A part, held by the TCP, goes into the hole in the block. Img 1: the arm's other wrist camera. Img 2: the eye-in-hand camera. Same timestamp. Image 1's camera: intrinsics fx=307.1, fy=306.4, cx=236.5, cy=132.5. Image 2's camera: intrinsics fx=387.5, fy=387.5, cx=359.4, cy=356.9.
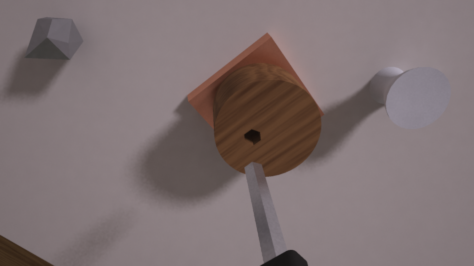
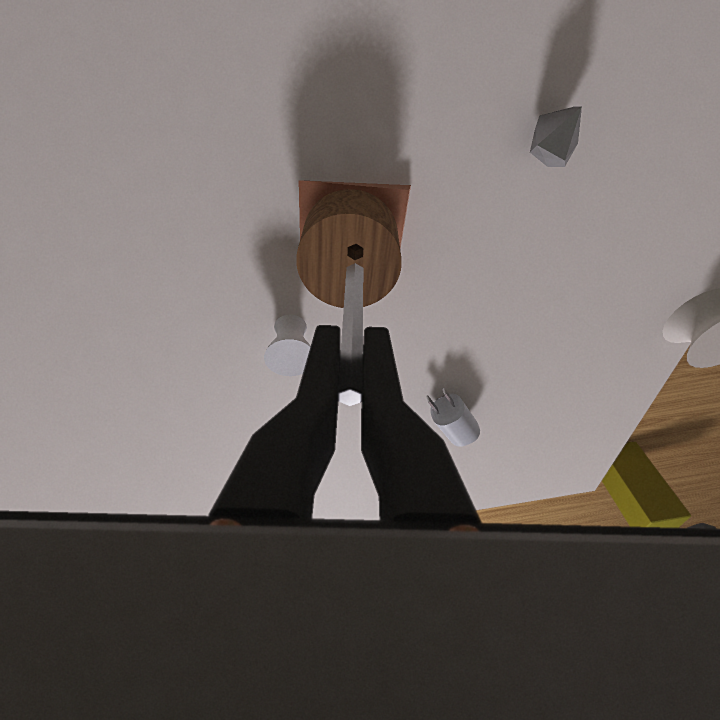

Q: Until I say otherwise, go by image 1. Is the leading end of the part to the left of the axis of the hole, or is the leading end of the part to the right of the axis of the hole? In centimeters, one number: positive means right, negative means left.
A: -0.30
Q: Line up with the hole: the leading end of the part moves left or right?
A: Right
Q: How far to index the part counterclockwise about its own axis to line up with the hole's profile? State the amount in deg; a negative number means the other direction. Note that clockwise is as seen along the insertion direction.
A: -2
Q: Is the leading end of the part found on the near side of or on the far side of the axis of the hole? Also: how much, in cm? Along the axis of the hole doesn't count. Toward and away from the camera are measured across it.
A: 0.14 cm to the far side
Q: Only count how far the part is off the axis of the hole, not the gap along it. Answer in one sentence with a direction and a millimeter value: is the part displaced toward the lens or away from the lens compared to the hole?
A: It is displaced 1.4 mm away from the lens.
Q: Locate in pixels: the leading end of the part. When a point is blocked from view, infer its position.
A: (253, 169)
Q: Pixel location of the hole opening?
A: (252, 137)
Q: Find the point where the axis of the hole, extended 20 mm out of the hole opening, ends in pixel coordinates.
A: (259, 161)
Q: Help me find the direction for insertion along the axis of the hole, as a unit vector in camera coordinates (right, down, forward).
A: [-0.09, -0.45, 0.89]
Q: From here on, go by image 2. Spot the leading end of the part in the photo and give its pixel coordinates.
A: (354, 271)
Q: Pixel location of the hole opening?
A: (355, 252)
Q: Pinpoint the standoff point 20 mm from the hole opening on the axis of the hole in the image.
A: (354, 275)
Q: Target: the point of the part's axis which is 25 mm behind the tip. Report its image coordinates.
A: (353, 308)
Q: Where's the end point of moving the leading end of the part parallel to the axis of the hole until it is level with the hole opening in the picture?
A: (355, 244)
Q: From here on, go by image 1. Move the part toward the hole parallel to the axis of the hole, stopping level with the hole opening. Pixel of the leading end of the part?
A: (246, 141)
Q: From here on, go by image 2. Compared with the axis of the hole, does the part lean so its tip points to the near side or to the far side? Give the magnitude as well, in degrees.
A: 0 degrees
